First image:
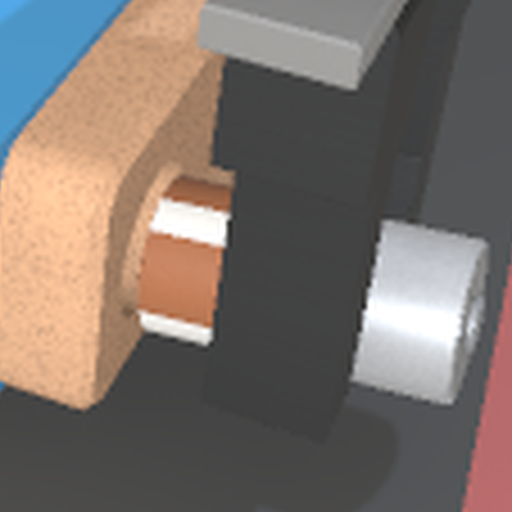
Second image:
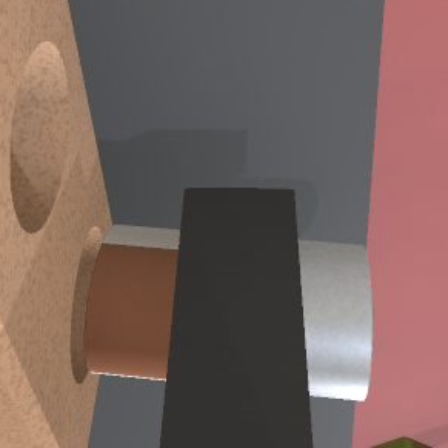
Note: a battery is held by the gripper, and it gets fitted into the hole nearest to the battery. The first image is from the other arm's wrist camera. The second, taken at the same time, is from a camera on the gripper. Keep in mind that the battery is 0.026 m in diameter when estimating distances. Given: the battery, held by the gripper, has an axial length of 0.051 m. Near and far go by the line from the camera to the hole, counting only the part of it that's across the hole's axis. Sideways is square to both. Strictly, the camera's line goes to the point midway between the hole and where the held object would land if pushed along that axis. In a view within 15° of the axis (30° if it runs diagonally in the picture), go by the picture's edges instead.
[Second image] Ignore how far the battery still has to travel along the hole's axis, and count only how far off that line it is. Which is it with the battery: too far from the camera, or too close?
Too far from the camera, 1 mm.
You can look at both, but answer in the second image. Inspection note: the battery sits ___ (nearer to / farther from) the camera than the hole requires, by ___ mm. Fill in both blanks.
Farther from, 1 mm
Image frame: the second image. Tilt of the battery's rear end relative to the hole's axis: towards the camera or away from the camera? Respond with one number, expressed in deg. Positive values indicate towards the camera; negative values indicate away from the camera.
2.8
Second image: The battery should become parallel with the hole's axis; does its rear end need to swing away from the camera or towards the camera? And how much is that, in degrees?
away, 2.8°
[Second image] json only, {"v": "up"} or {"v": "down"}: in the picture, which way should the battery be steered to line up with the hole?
{"v": "down"}
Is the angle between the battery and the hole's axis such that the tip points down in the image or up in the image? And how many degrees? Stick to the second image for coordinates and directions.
up, 4.2°
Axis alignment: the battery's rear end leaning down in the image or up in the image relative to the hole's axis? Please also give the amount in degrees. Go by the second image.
down, 4.2°
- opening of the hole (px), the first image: (152, 237)
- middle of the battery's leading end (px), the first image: (164, 252)
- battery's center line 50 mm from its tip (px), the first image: (469, 323)
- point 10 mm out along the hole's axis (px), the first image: (209, 255)
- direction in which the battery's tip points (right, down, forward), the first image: [-0.93, -0.19, 0.32]
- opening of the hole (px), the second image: (89, 301)
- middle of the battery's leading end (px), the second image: (104, 295)
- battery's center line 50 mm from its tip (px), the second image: (364, 319)
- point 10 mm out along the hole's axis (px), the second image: (141, 301)
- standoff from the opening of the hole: 3 mm
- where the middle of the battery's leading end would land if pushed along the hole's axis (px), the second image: (91, 294)
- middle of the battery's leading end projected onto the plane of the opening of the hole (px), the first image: (150, 247)
